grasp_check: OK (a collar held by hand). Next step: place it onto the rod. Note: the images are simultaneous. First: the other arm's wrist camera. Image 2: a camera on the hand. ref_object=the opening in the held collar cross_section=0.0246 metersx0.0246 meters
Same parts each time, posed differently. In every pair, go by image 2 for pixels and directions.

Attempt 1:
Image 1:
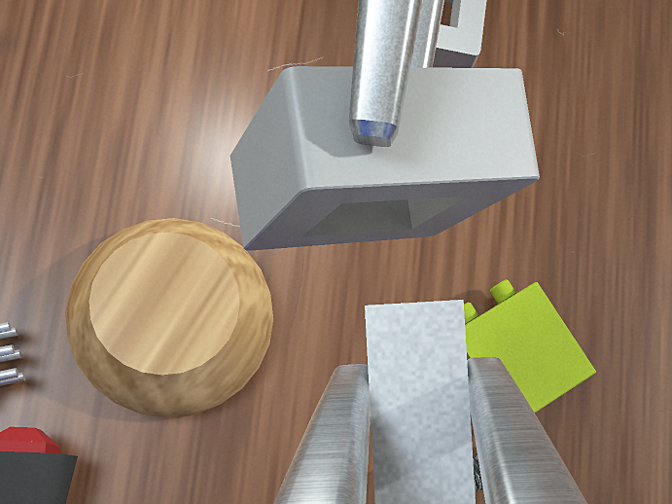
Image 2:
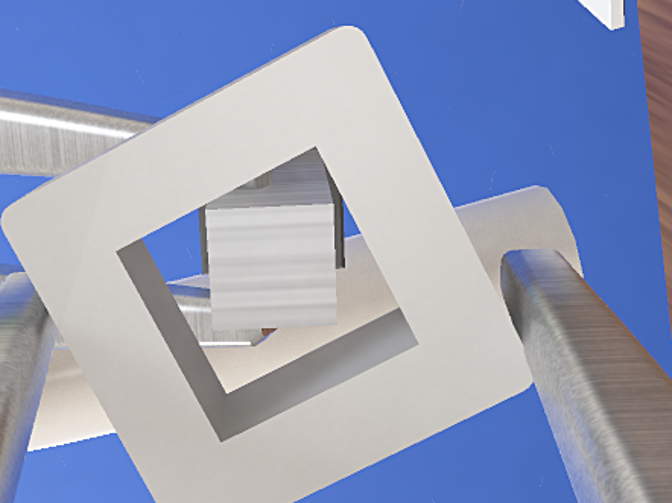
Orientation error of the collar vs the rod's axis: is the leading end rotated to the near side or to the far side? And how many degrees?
Far side, 6°
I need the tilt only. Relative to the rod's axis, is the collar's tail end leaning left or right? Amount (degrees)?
0°
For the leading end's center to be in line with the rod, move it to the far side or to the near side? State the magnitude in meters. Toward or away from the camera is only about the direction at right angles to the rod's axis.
Far side, 0.005 m
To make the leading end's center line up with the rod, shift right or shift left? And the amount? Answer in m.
Right, 0.001 m
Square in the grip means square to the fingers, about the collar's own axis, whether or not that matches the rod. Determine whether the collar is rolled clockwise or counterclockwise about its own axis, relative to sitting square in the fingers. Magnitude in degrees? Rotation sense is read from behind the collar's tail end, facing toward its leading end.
Counterclockwise, 25°
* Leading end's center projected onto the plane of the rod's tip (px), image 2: (266, 231)
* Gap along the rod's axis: 0.017 m

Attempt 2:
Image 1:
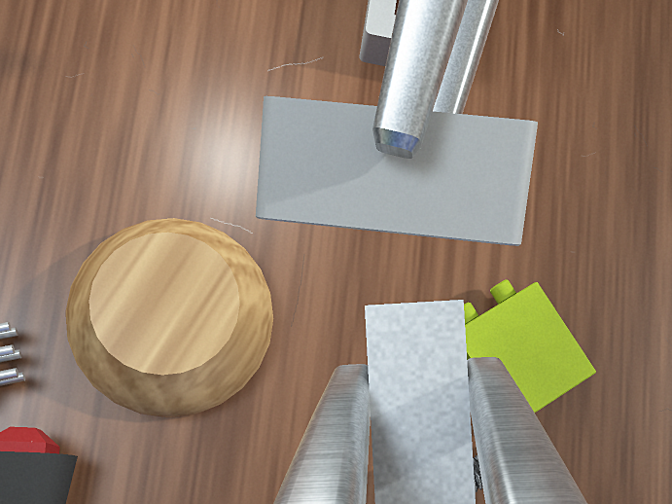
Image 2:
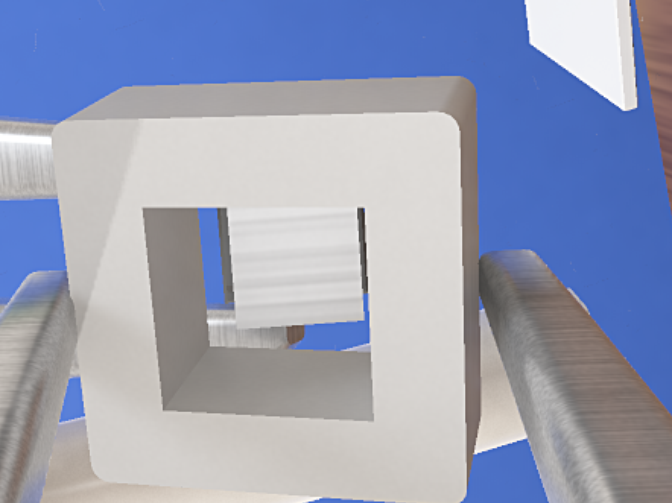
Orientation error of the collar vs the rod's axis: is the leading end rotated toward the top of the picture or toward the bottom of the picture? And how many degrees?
Up, 11°
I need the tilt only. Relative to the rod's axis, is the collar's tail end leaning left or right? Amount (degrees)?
Left, 13°
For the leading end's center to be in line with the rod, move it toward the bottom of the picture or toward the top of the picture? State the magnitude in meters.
Down, 0.003 m
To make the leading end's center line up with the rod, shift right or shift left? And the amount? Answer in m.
0.000 m
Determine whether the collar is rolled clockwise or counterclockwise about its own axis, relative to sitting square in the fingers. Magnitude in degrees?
Counterclockwise, 1°
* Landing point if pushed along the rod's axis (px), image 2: (294, 241)
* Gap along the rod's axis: 0.016 m

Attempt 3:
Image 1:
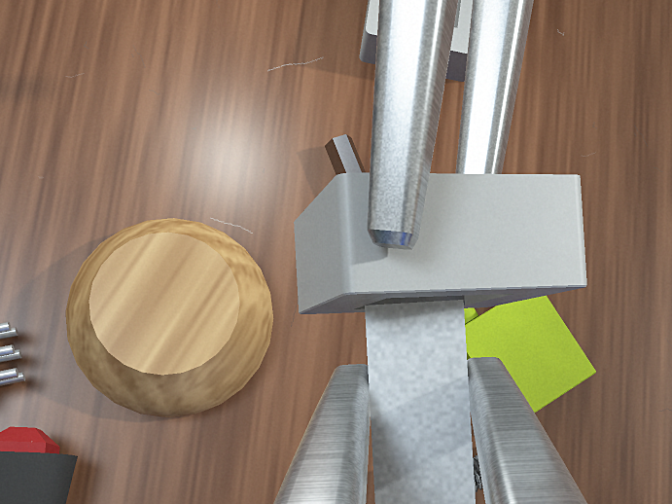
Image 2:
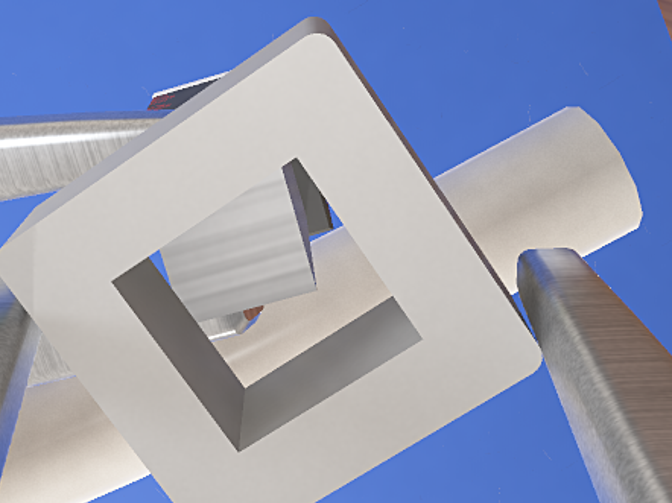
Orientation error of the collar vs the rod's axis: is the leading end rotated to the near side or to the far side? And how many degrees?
0°
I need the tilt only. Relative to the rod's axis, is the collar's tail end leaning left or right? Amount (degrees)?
Left, 1°
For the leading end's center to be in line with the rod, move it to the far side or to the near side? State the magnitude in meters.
Near side, 0.002 m
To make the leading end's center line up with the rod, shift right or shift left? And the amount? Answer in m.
Left, 0.005 m
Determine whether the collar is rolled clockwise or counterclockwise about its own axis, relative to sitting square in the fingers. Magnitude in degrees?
Counterclockwise, 32°
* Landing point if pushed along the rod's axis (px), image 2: (269, 258)
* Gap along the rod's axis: 0.001 m
